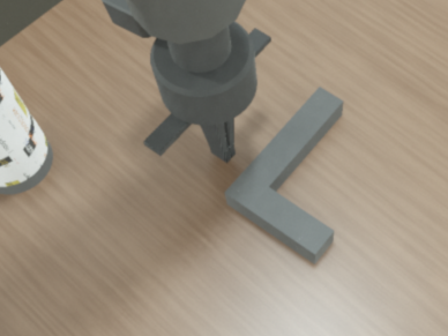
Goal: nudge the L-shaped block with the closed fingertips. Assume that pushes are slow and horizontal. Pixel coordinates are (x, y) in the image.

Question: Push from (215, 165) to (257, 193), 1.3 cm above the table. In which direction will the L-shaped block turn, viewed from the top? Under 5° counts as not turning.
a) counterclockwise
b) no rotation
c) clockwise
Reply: a
